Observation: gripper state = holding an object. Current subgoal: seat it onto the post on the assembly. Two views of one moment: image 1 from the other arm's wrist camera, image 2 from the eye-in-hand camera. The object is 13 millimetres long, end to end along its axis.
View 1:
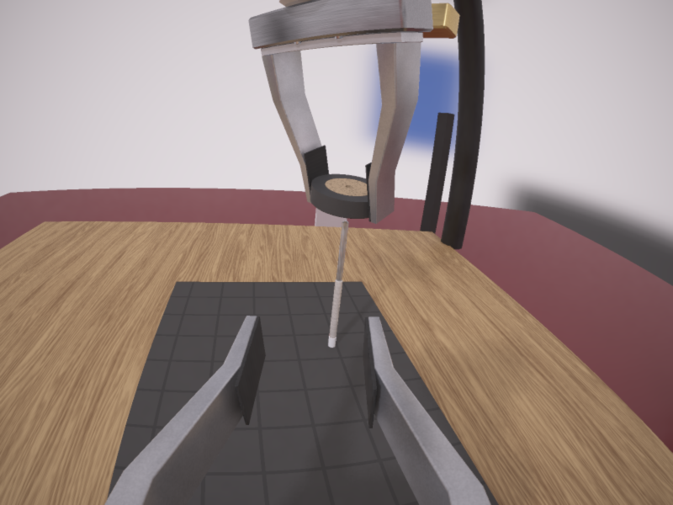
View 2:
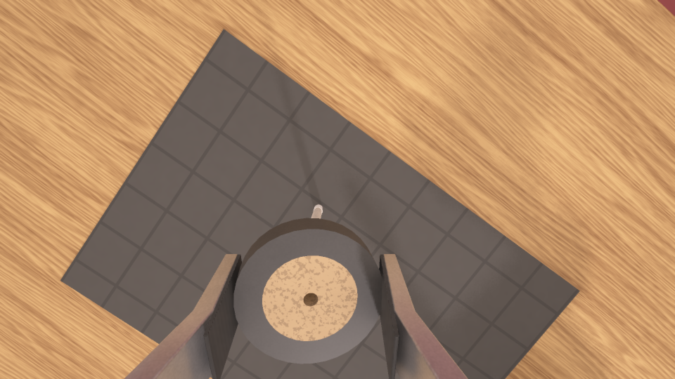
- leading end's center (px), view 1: (346, 202)
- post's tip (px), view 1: (345, 220)
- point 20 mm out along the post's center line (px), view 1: (348, 194)
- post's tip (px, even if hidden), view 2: (304, 258)
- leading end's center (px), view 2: (308, 282)
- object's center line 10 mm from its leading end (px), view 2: (310, 295)
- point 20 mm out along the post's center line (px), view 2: (300, 275)
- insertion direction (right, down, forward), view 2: [0.00, -0.13, 0.99]
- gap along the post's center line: 15 mm
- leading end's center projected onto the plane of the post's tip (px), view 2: (311, 268)
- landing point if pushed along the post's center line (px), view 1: (344, 222)
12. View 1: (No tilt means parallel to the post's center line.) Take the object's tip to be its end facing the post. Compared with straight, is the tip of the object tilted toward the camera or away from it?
The tip is tilted 10° away from the camera.
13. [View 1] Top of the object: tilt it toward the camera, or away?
Away
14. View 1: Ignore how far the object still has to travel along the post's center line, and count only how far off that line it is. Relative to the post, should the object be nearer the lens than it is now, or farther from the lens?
Farther
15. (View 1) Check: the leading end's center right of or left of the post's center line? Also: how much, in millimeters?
left, 1 mm
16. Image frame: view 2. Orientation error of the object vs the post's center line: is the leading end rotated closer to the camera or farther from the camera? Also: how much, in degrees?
closer, 4 deg
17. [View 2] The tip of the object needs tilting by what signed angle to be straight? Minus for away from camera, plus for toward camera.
-4°
